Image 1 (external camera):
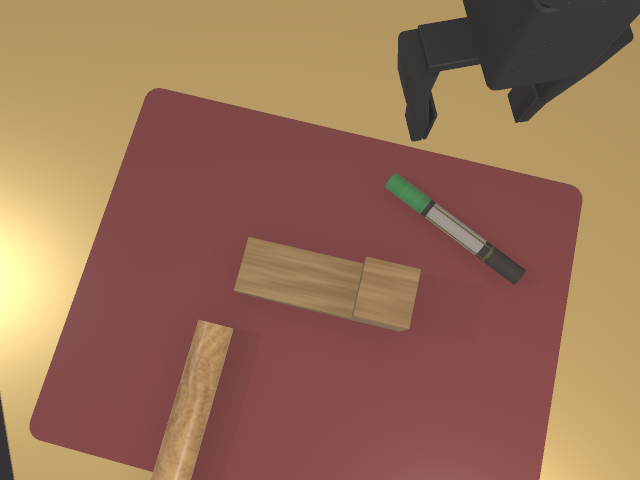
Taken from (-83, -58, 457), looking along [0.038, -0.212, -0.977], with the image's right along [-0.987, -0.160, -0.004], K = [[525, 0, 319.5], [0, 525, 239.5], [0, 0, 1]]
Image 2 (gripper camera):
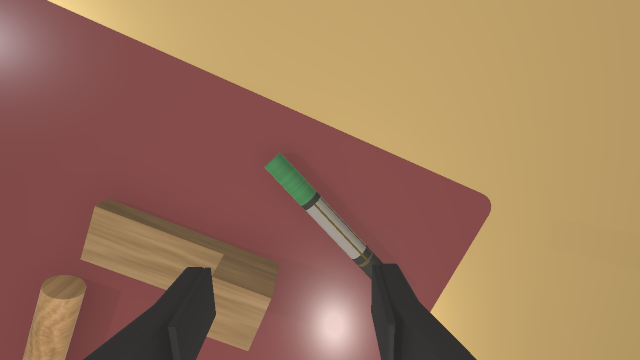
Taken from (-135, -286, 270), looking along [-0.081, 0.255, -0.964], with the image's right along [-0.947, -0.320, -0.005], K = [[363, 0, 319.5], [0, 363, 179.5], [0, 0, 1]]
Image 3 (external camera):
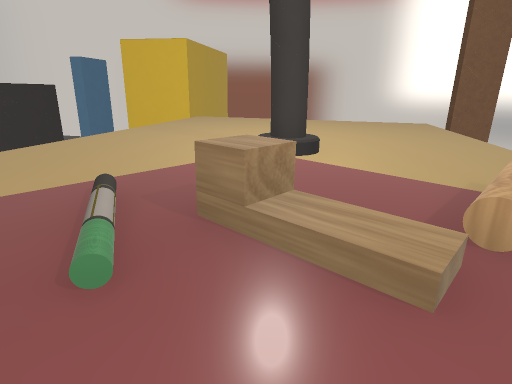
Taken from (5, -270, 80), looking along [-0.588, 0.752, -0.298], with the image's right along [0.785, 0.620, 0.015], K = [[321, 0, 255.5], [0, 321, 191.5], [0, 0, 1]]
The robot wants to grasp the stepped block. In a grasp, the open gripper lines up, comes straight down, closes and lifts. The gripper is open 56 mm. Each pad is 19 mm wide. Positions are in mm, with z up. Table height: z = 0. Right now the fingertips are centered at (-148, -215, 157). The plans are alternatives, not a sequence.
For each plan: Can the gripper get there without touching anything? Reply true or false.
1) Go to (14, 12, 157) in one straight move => true
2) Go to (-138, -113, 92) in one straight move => true
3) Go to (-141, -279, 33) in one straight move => true
